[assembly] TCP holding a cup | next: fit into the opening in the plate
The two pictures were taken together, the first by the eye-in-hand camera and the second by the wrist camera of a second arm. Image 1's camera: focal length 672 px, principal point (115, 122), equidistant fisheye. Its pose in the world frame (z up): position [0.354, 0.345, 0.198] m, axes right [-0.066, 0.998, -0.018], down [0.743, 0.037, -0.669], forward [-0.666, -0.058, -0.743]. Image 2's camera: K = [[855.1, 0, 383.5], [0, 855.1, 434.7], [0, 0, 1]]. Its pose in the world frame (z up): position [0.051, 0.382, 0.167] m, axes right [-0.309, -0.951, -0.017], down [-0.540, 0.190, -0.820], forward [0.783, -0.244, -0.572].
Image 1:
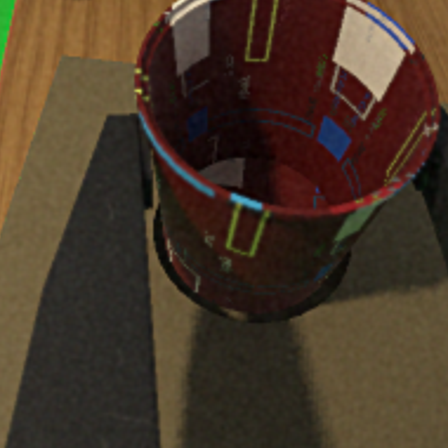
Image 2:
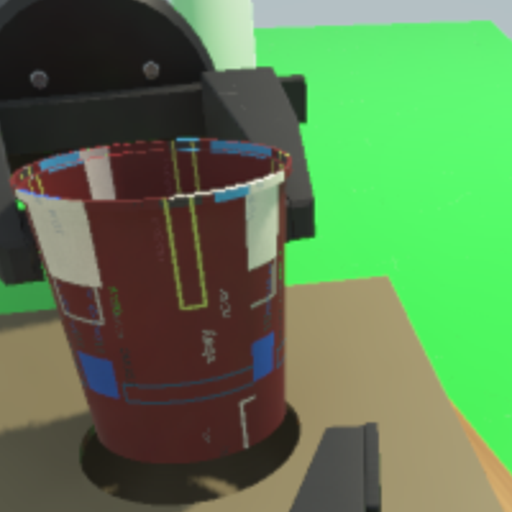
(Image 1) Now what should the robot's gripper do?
Swing the cup's top 5 degrees away from the camera, pivoting on its lower end. Then guide it straight in.
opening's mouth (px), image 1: (254, 231)
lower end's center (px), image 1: (252, 230)
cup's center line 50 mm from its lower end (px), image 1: (280, 123)
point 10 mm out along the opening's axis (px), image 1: (259, 211)
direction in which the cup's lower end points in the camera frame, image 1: [0.05, 0.60, 0.80]
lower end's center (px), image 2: (192, 415)
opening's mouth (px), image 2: (191, 435)
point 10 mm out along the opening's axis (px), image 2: (186, 404)
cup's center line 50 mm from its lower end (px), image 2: (165, 232)
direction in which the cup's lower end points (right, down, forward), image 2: [0.02, 0.87, 0.49]
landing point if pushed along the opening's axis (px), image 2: (195, 429)
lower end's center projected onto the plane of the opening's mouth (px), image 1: (250, 239)

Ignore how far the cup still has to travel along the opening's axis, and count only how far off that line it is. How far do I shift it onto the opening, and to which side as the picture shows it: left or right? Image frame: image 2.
1.2 mm to the left

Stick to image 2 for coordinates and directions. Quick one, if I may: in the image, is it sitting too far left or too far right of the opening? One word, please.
right

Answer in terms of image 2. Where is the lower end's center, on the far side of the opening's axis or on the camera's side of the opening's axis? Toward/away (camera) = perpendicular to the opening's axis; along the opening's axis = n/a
far side

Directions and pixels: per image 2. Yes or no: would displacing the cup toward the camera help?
Yes

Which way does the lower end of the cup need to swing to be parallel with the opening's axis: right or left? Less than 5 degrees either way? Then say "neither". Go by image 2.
neither
